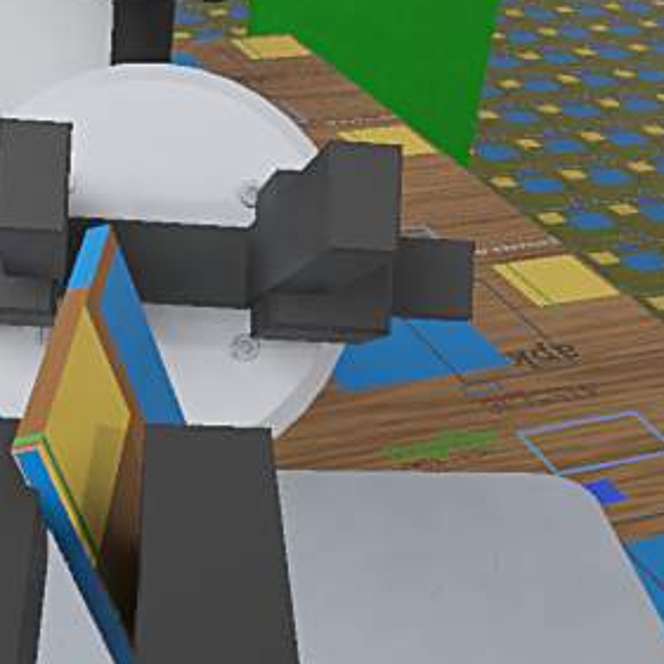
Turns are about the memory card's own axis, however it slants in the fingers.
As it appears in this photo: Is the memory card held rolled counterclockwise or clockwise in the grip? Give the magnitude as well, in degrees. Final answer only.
Counterclockwise, 21 degrees
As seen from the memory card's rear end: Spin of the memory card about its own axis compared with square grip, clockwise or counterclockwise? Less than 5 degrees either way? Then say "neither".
Counterclockwise
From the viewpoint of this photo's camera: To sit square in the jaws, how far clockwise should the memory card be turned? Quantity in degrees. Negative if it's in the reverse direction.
21
